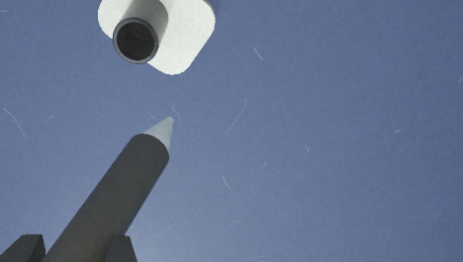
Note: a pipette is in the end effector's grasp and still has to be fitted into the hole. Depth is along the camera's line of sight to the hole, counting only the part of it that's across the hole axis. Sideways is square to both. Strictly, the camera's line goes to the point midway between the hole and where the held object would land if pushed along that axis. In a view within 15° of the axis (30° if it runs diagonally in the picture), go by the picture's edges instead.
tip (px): [170, 119]
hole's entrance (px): [135, 41]
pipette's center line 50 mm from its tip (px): [100, 224]
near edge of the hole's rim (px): [141, 23]
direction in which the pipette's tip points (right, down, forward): [0.31, -0.66, 0.68]
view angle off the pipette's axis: 38°
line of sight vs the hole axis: 23°
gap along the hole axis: 11.1 mm
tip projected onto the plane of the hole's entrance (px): [174, 103]

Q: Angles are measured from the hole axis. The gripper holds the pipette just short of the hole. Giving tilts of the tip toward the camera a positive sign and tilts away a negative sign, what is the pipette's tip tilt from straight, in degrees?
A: +9°

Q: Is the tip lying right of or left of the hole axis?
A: right

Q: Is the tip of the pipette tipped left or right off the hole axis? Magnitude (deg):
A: right, 10°

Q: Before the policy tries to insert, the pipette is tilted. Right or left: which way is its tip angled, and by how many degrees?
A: Right, 10 degrees

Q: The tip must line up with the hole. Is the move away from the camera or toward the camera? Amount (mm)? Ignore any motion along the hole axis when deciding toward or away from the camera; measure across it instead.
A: toward, 14.3 mm

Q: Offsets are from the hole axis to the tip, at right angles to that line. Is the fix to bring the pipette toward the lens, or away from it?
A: Toward the lens, 14.3 mm.
